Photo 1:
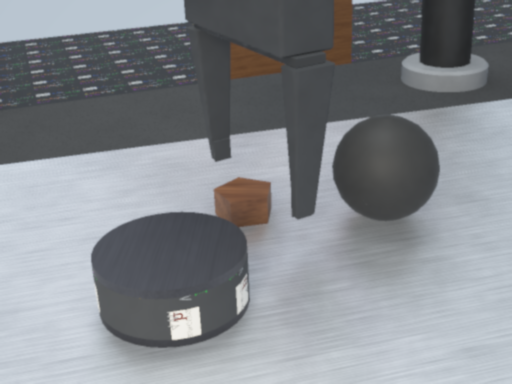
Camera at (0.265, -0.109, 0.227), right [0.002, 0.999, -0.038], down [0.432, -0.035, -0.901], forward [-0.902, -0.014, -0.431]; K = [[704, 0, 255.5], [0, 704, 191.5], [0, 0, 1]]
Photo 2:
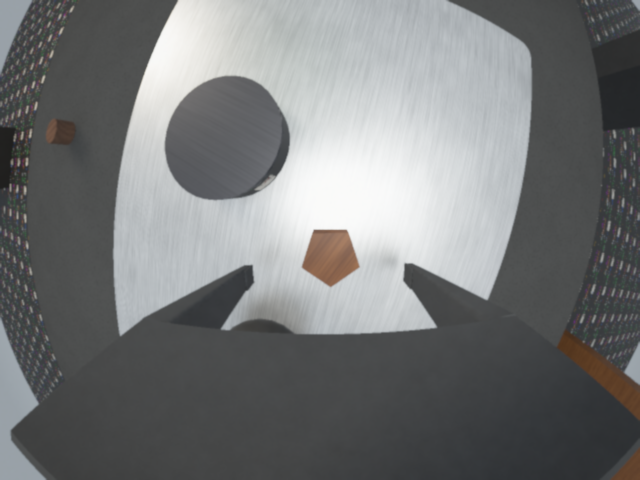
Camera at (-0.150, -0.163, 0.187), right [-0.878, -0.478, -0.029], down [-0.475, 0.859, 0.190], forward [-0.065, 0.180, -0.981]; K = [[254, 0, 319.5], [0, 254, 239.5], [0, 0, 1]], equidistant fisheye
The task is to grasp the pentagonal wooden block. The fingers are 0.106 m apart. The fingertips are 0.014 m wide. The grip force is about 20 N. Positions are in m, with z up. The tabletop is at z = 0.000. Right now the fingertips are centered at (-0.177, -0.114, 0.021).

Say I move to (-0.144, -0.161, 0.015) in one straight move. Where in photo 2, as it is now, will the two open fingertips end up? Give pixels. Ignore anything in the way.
(242, 192) and (395, 189)

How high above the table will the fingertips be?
0.015 m

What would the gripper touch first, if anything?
The can

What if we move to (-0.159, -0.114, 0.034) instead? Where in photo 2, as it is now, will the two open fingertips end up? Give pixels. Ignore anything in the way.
(224, 266) and (387, 266)
